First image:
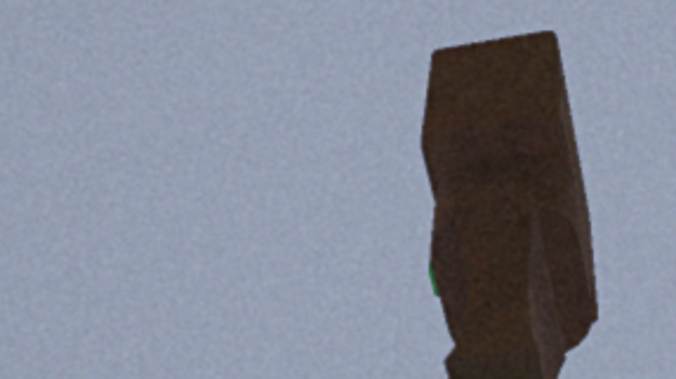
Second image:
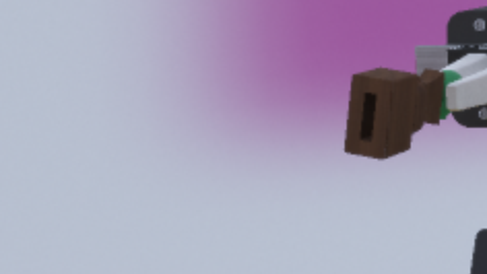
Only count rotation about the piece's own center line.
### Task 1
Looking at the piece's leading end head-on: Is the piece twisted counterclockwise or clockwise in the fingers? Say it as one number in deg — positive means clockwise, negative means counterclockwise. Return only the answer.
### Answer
10.5
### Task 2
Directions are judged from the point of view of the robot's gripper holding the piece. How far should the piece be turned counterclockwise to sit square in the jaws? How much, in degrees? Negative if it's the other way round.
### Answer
-10.5
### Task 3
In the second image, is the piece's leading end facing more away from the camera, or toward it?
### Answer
Toward
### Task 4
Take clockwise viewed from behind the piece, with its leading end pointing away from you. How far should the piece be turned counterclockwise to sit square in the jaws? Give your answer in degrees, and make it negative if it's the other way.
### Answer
-10.5
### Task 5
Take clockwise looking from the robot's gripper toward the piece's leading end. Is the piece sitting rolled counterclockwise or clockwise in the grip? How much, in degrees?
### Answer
Counterclockwise, 10.5°
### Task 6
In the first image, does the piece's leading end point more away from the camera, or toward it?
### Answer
Away
